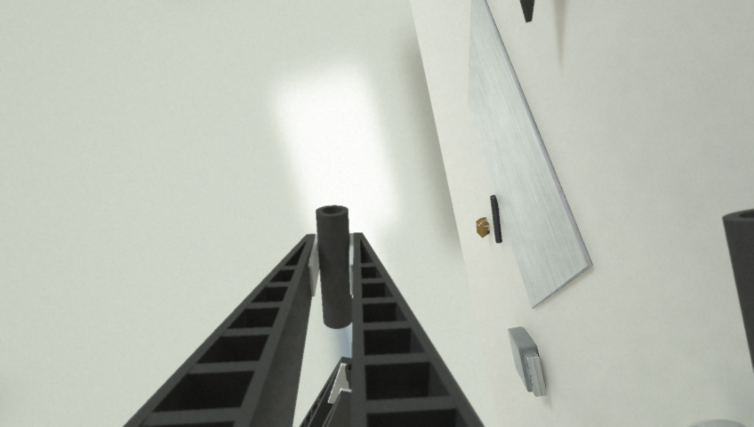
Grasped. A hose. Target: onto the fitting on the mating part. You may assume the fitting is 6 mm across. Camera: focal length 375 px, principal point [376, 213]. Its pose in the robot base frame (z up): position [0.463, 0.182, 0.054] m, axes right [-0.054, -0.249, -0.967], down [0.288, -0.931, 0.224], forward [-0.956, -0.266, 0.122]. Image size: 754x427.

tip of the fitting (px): [351, 367]
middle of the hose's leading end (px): [338, 320]
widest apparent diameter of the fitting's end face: 13 px
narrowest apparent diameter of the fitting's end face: 10 px
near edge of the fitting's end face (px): [352, 371]
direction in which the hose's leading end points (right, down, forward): [0.01, 0.94, 0.35]
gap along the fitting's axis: 21 mm
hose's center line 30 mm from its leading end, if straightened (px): [316, 246]
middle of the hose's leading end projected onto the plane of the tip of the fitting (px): [351, 364]
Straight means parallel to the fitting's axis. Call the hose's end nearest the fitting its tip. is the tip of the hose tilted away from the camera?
no
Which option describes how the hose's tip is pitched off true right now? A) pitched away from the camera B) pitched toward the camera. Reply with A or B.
B
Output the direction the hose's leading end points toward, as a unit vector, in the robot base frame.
[-0.06, -0.97, 0.24]
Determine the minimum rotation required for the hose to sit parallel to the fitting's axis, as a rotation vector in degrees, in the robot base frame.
[9, -2, -6]
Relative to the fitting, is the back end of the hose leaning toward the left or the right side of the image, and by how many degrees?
Toward the right side, 11 degrees
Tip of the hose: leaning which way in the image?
Left
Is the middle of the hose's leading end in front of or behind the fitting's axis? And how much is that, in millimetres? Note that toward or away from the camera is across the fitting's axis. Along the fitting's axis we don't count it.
behind, 1 mm
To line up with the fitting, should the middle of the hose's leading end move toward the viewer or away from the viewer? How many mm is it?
toward, 1 mm
